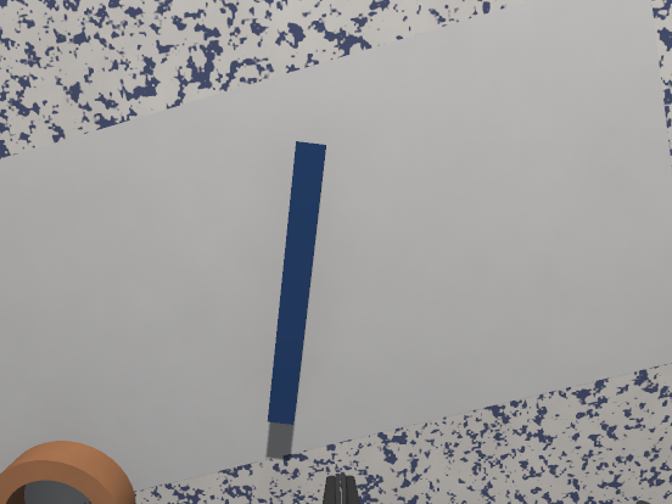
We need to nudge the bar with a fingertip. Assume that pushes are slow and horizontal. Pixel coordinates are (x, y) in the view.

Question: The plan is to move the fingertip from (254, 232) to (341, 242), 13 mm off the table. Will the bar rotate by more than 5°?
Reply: Yes.

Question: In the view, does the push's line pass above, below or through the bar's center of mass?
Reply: Above it

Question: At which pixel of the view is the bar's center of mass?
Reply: (296, 287)
